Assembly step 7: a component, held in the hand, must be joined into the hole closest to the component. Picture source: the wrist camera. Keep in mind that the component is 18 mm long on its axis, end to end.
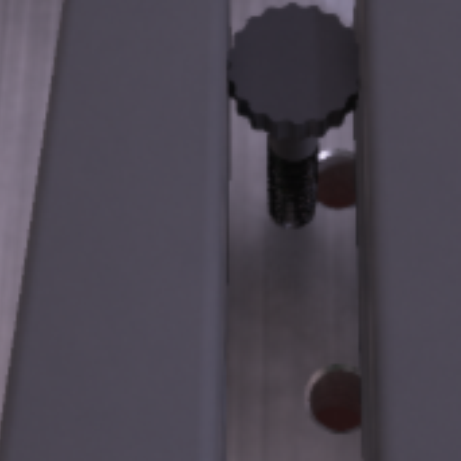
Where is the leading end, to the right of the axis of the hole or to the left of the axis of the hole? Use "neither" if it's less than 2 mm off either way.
Left
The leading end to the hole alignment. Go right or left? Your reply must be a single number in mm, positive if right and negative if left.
2.7
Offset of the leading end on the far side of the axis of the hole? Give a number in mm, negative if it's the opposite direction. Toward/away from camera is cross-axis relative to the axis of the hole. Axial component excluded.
-2.6
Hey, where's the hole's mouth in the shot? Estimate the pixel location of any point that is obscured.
(338, 179)
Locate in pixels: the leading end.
(291, 208)
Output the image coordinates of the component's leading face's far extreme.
(293, 185)
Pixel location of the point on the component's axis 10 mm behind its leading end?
(293, 134)
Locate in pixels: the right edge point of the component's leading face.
(316, 209)
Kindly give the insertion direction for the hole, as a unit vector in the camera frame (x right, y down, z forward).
[0.00, 0.51, 0.86]
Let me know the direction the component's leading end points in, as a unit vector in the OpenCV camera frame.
[0.00, 0.51, 0.86]
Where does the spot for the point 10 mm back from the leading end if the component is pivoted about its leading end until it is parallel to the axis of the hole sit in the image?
(293, 134)
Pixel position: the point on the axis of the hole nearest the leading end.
(338, 171)
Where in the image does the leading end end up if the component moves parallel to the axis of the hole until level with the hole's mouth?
(291, 215)
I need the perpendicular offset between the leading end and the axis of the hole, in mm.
3.8 mm
